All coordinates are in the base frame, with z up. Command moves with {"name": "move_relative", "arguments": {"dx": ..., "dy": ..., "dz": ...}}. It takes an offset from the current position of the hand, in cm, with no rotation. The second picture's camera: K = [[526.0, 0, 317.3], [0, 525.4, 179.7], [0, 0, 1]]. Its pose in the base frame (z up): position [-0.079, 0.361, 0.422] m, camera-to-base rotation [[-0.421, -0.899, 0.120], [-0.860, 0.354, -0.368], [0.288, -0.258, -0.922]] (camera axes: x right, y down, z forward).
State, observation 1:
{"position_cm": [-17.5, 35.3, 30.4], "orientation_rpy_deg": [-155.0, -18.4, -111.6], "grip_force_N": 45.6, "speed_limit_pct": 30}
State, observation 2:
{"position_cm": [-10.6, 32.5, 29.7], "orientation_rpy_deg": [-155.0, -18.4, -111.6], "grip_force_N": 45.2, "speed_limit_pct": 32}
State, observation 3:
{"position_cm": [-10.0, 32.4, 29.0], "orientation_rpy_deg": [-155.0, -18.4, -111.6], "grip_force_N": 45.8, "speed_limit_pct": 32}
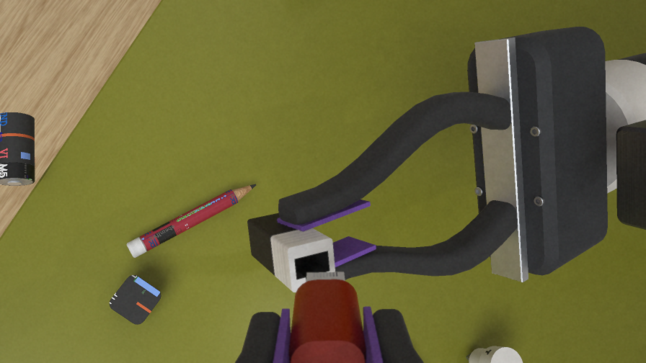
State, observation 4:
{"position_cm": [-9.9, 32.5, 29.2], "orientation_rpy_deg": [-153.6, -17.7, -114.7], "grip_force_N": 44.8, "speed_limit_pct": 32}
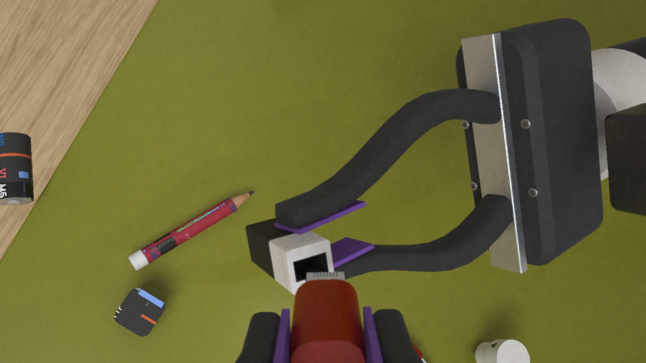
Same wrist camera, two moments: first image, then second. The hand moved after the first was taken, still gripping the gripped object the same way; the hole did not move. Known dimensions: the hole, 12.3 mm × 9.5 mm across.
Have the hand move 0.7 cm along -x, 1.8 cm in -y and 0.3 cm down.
{"name": "move_relative", "arguments": {"dx": -0.7, "dy": -1.8, "dz": -0.3}}

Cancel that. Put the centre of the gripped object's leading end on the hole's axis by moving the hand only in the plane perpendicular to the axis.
{"name": "move_relative", "arguments": {"dx": 0.1, "dy": -0.1, "dz": 0.0}}
